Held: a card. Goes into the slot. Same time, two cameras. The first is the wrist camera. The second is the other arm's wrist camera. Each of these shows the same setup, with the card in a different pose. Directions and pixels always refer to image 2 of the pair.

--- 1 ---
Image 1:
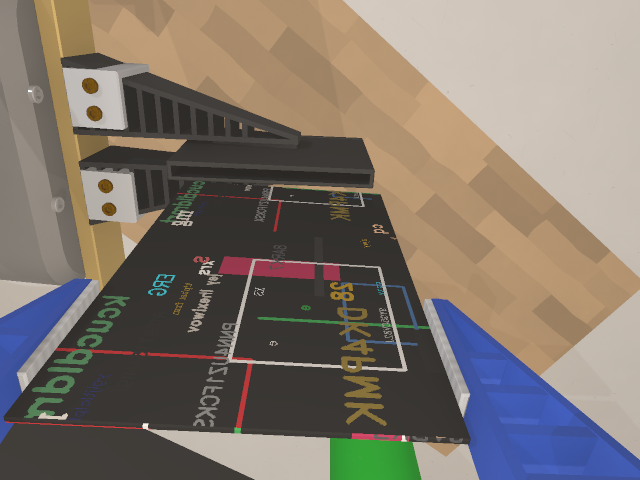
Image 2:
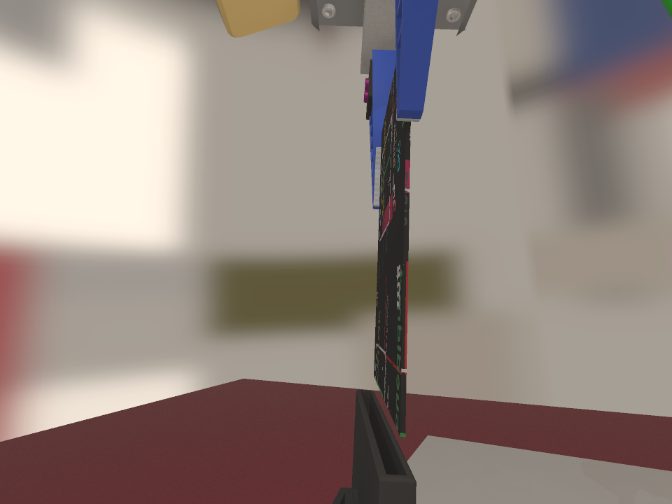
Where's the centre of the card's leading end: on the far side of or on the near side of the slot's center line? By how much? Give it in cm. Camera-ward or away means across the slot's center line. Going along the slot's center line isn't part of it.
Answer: 0.43 cm to the far side
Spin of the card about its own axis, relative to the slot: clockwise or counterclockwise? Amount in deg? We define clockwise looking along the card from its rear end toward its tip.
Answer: 2 degrees clockwise
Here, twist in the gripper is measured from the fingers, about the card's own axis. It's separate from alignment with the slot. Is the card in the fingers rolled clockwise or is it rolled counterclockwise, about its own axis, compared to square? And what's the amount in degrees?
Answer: 0 degrees
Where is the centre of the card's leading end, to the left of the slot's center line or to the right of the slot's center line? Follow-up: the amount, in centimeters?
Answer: 0.20 cm right
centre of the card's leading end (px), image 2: (384, 398)
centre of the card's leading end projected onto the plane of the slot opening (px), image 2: (384, 413)

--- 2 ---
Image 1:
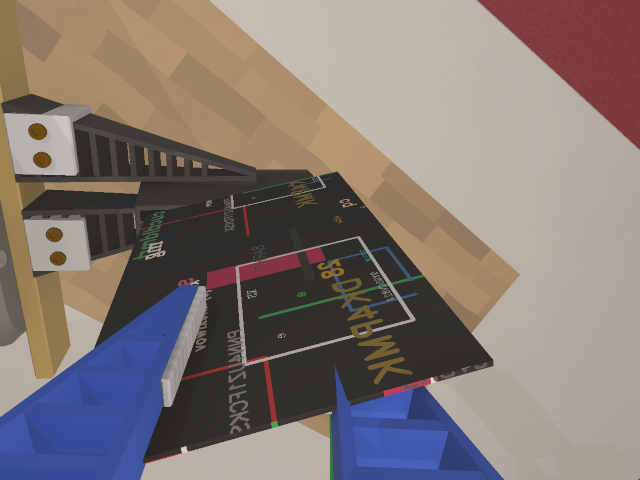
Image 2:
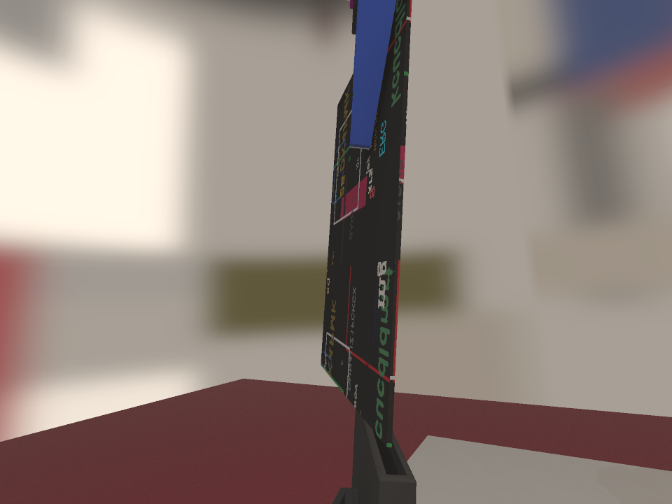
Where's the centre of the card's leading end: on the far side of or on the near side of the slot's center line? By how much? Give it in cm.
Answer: 0.07 cm to the near side
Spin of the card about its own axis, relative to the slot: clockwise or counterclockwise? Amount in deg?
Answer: 14 degrees counterclockwise
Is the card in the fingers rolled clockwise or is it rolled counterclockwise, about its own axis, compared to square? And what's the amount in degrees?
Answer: 14 degrees counterclockwise
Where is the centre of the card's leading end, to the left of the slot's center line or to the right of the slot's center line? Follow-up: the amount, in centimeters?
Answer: 0.75 cm left
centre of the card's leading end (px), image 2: (344, 393)
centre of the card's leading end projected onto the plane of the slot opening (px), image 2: (343, 416)
